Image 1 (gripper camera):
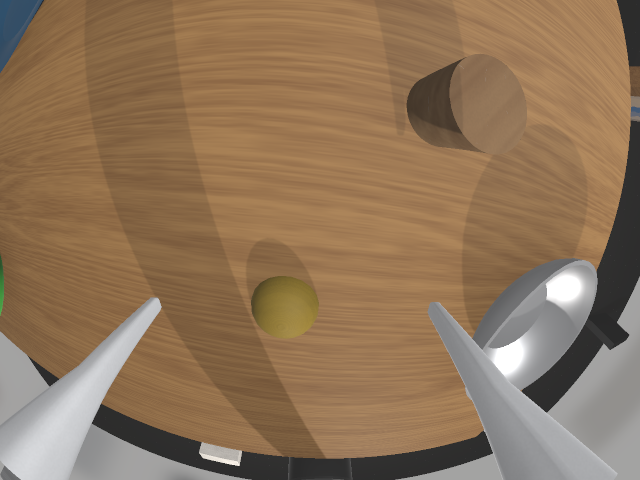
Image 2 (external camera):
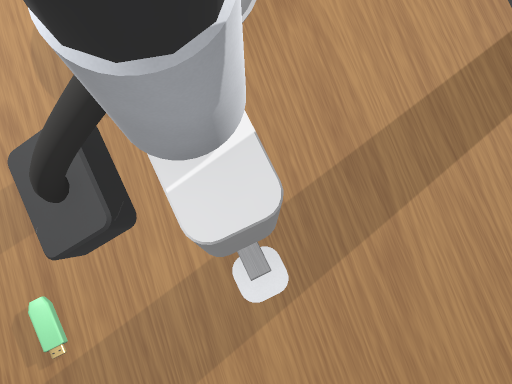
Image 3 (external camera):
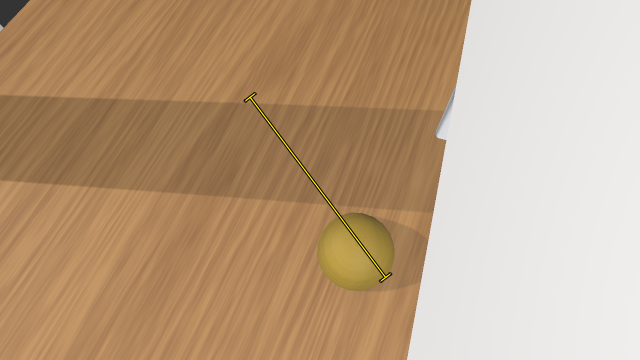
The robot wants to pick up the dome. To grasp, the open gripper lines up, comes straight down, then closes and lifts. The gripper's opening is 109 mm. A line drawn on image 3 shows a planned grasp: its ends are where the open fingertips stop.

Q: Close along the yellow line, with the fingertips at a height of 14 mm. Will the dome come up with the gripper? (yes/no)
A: no
